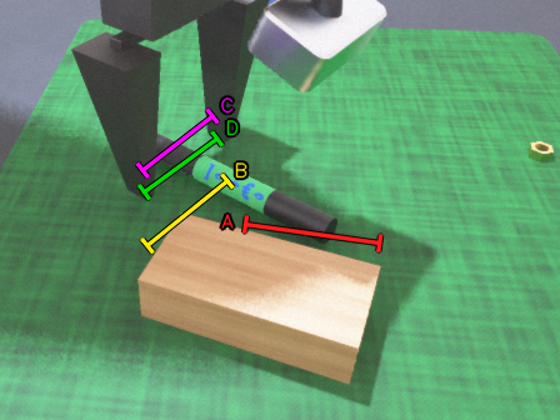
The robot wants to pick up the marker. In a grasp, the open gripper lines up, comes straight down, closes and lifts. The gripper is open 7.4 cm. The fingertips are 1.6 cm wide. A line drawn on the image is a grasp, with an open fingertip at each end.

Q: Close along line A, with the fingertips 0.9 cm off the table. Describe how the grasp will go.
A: It slips out as the fingers close.
